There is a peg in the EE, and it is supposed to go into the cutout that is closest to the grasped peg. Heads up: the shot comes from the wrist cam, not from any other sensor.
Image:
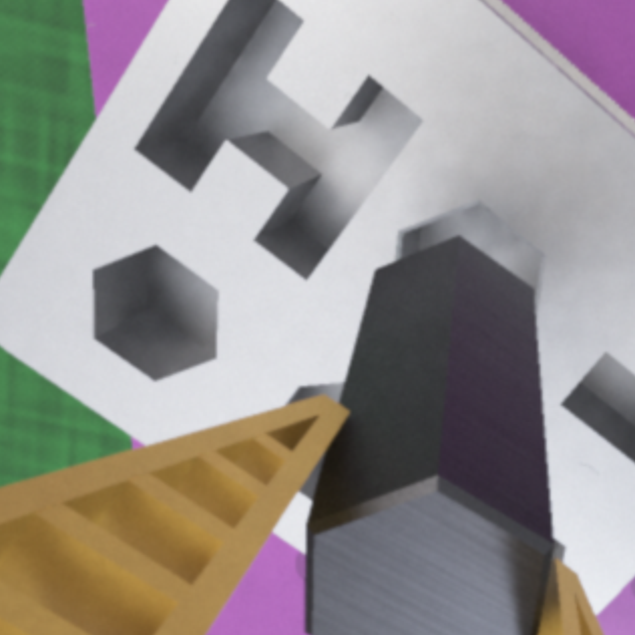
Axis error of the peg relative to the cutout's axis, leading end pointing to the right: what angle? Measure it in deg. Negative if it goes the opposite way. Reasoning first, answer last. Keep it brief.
Leading end at [451, 318]
50 mm back along its center line: [439, 454]
If it were straight, that would be at [412, 397]
The difference has a component of 22.6 px to the right
At about 6.65 px/mm, that's 22.6 / 6.65 = 3.4 mm
Its rear end leans asin(3.4 / 50) = 4° that way, so its leading end points to the left
=> -4
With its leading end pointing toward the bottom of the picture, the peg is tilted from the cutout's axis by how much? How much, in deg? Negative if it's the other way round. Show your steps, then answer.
Leading end at [451, 318]
50 mm back along its center line: [439, 454]
If it were straight, that would be at [412, 397]
The difference has a component of 59.0 px toward the bottom of the picture
At about 6.28 px/mm, that's 59.0 / 6.28 = 9.4 mm
Its rear end leans asin(9.4 / 50) = 11° that way, so its leading end points toward the top of the picture
=> -11
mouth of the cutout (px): [467, 285]
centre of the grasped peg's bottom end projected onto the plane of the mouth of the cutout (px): [467, 285]
